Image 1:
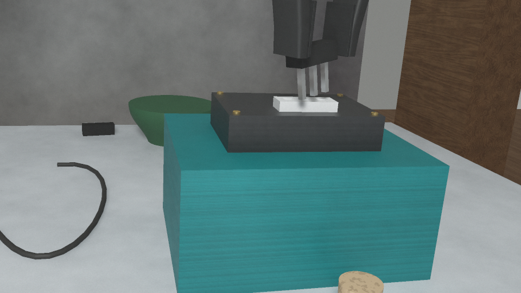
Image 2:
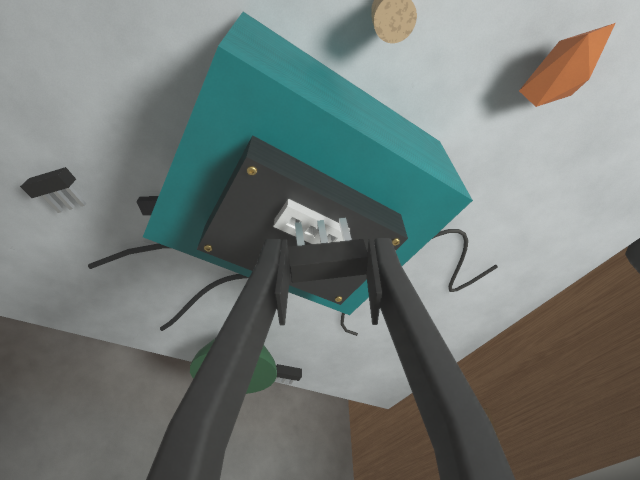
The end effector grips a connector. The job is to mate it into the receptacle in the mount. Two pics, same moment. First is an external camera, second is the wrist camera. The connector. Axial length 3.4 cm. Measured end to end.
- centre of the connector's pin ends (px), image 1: (313, 95)
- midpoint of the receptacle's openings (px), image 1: (305, 99)
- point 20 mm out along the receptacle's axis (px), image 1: (308, 69)
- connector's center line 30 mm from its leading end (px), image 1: (312, 49)
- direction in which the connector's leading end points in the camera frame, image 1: [0.07, 0.95, 0.31]
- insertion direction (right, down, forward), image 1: [-0.06, 0.96, 0.28]
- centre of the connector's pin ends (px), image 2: (320, 222)
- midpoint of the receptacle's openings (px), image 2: (312, 231)
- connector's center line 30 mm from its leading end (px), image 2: (328, 264)
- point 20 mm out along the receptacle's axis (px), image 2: (312, 255)
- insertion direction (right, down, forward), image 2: [-0.02, -0.67, 0.75]
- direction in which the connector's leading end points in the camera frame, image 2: [-0.14, -0.71, 0.69]
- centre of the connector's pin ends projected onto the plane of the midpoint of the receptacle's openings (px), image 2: (320, 216)
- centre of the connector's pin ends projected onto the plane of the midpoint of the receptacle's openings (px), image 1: (313, 102)
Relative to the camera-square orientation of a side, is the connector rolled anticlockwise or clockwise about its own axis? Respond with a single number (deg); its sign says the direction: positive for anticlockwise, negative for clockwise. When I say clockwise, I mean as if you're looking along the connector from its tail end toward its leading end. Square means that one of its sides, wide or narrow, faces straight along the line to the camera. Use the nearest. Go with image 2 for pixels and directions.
-7
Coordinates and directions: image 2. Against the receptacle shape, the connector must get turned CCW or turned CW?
CW
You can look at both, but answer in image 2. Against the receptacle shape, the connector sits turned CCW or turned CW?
CCW
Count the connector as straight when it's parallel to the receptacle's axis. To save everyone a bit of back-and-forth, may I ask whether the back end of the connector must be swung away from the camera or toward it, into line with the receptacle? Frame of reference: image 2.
Toward
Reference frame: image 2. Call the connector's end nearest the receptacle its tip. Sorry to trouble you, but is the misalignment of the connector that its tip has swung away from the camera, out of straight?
No
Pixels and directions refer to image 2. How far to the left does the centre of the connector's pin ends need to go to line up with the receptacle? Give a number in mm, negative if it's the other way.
5
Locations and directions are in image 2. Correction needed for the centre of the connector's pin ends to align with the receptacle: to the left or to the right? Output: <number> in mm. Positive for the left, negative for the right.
5
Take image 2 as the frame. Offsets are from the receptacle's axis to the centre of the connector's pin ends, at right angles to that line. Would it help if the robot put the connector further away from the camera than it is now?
Yes
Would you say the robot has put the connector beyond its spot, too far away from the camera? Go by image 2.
No
